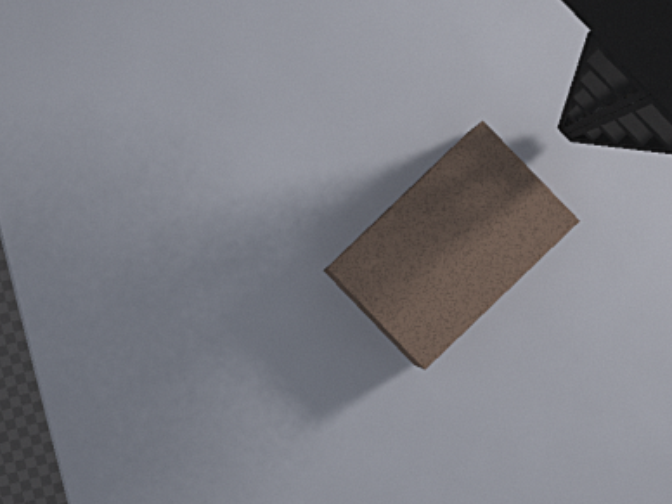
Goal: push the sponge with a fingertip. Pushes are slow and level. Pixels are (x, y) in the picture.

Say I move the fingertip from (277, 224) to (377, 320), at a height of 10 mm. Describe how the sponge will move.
It slides, and turns counterclockwise by about 30° (seen from above).
